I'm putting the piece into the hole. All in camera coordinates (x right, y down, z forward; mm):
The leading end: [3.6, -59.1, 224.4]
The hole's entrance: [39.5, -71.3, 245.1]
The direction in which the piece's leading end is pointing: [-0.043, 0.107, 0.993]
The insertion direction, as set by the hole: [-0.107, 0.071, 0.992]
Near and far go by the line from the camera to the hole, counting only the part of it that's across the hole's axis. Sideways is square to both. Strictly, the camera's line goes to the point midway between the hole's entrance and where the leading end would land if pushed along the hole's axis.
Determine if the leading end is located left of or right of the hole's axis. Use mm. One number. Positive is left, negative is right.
26

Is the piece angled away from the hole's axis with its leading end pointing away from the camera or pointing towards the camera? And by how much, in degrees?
0.0°

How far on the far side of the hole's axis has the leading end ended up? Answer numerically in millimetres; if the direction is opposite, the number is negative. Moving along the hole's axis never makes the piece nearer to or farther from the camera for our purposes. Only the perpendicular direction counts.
-30

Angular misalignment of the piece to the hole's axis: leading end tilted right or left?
right
